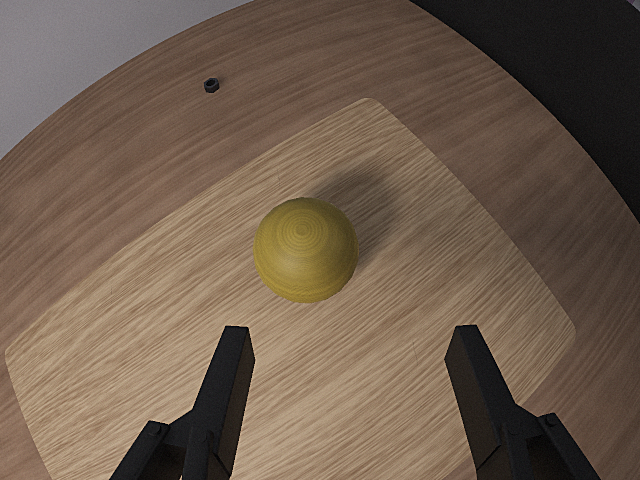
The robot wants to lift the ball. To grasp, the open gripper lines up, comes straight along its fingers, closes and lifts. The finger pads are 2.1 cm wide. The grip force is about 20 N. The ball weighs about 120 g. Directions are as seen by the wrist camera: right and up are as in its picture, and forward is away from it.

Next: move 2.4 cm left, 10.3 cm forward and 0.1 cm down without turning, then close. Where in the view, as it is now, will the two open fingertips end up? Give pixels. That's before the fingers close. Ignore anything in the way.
[248, 301] and [362, 302]

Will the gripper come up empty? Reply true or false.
true

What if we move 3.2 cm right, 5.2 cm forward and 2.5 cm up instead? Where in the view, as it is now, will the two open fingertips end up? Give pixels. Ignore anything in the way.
[328, 272] and [468, 271]

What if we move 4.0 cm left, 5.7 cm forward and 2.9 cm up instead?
[204, 262] and [345, 264]

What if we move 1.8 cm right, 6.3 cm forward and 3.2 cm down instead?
[303, 363] and [434, 360]

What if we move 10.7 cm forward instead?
[281, 299] and [394, 299]

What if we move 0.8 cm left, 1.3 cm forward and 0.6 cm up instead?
[240, 323] and [423, 324]

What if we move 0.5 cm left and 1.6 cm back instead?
[230, 357] and [453, 357]

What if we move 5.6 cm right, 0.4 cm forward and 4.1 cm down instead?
[383, 424] and [534, 404]

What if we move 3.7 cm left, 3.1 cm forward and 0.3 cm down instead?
[195, 328] and [354, 334]
